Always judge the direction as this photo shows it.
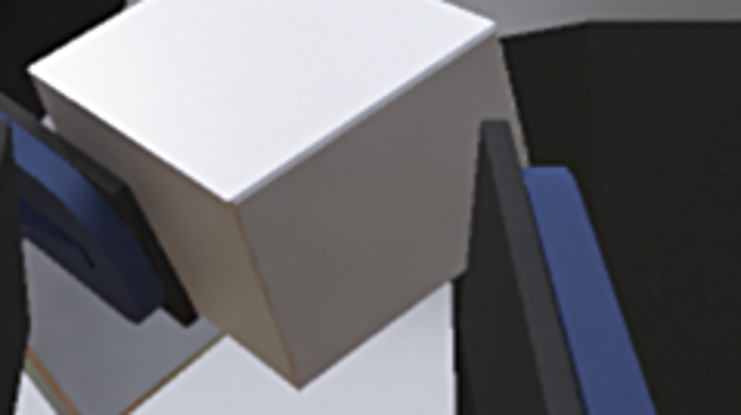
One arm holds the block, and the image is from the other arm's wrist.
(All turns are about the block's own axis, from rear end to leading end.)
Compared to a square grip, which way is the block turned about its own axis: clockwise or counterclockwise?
Clockwise
